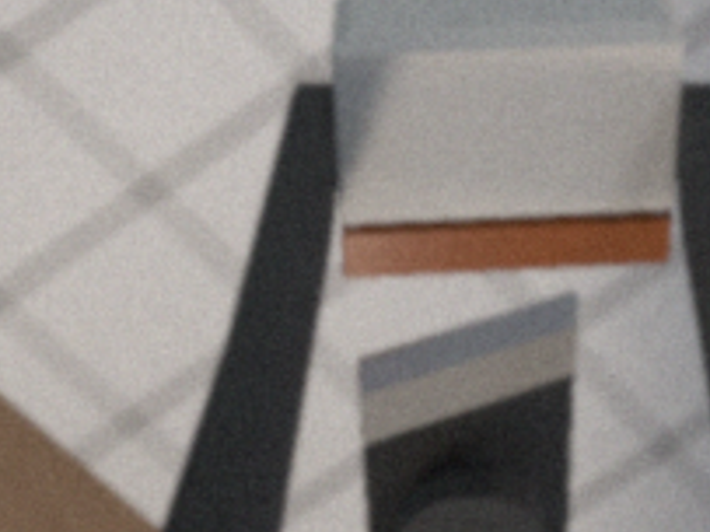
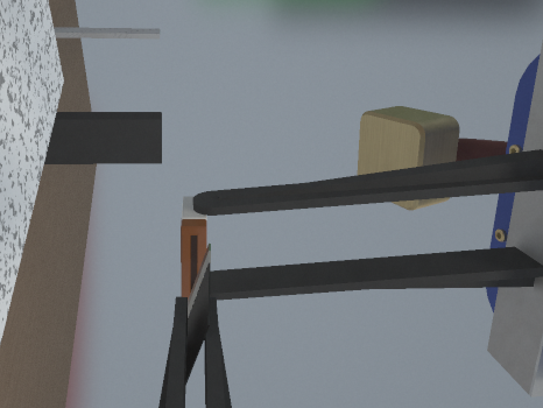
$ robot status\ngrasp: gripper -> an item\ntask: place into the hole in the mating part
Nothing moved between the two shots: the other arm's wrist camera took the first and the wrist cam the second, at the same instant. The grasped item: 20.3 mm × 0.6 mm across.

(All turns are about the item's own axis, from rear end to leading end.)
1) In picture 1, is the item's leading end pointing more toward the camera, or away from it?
toward

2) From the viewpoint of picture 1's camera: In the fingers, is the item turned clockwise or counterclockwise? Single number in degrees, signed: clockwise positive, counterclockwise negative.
-17

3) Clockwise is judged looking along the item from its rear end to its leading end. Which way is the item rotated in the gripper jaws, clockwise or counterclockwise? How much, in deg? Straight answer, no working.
clockwise, 17°

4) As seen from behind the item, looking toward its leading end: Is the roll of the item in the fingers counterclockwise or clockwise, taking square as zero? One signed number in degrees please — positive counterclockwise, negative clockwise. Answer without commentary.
-17
